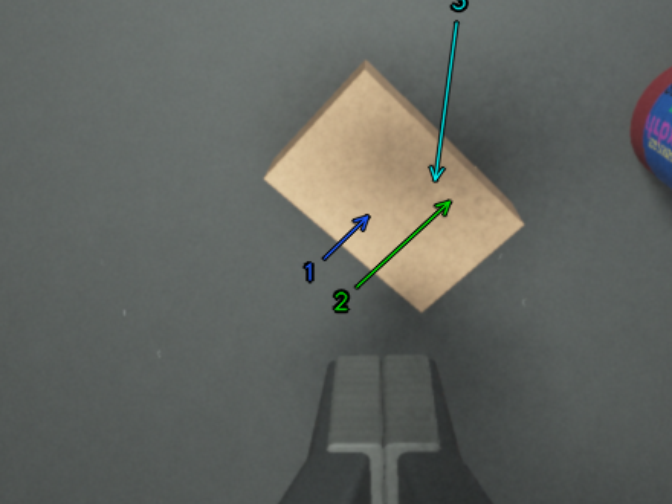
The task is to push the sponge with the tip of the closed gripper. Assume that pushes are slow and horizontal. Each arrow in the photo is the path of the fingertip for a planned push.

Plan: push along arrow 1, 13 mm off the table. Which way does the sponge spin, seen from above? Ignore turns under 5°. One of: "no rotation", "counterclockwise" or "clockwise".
no rotation
